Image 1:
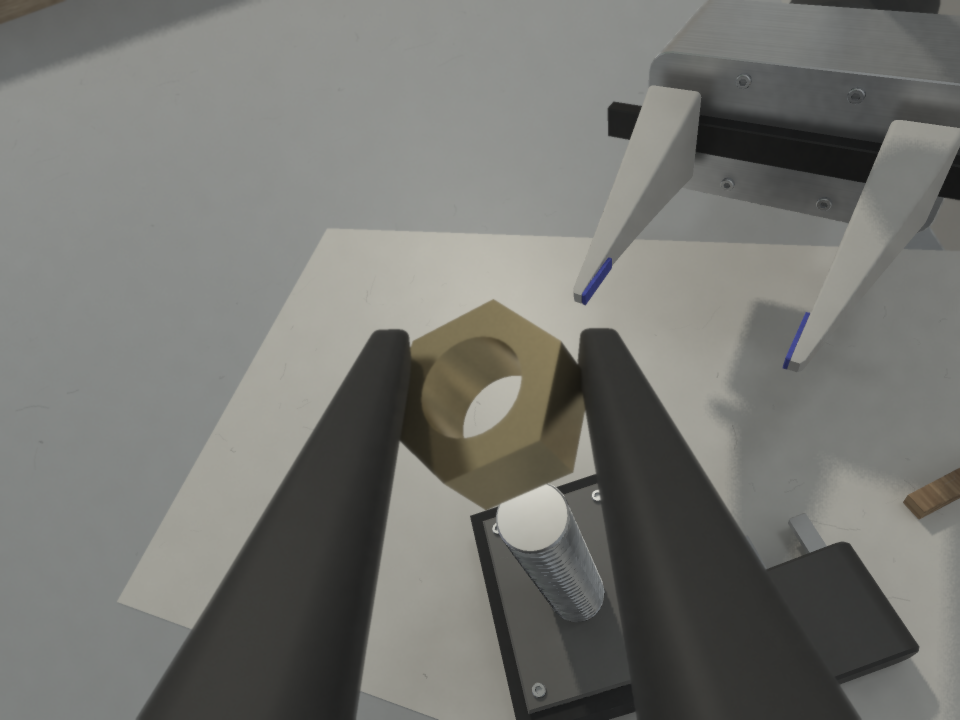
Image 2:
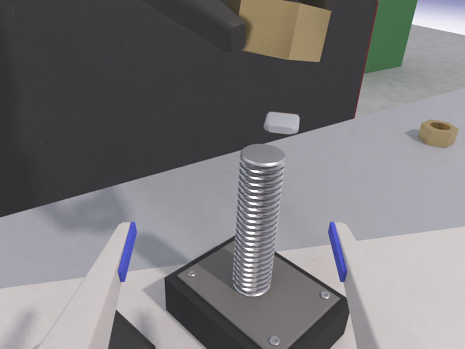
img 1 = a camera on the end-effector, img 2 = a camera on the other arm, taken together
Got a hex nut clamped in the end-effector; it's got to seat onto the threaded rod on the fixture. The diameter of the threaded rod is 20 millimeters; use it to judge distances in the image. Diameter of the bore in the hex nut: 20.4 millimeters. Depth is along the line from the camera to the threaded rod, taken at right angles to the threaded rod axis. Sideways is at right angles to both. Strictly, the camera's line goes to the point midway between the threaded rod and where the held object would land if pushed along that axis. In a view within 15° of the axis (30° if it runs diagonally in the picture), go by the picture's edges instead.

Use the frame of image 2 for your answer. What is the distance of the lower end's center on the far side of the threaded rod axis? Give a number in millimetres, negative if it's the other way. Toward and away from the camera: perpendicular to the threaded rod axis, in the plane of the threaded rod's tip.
-5.2

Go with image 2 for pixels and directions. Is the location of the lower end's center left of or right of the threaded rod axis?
left

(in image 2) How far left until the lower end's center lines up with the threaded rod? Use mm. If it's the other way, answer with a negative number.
-1.4

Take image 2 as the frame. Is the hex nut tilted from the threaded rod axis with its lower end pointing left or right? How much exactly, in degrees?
left, 6°

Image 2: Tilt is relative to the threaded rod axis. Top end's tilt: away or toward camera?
away

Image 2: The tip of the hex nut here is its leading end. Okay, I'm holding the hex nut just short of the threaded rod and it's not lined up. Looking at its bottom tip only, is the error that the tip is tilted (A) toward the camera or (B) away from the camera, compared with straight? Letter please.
A
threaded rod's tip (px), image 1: (531,515)
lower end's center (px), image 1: (508,421)
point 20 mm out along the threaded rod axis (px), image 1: (514,484)
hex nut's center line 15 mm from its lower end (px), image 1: (474,390)
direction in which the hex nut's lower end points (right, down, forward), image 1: [0.44, 0.45, 0.77]
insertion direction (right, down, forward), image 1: [0.27, 0.55, 0.79]
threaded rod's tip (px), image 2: (263,153)
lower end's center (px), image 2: (268,52)
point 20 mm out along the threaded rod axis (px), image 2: (267,108)
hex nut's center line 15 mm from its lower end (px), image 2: (276,8)
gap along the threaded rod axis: 43.4 mm
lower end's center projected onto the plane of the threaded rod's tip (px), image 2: (259,158)
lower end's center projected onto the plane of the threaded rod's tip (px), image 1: (547,501)

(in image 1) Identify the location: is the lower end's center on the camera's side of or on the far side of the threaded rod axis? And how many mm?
far side, 1.3 mm

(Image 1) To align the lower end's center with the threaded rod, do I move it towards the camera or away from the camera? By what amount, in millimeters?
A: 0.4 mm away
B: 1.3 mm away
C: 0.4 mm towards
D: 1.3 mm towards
D

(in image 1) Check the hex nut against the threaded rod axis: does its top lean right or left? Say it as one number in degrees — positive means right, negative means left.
-11
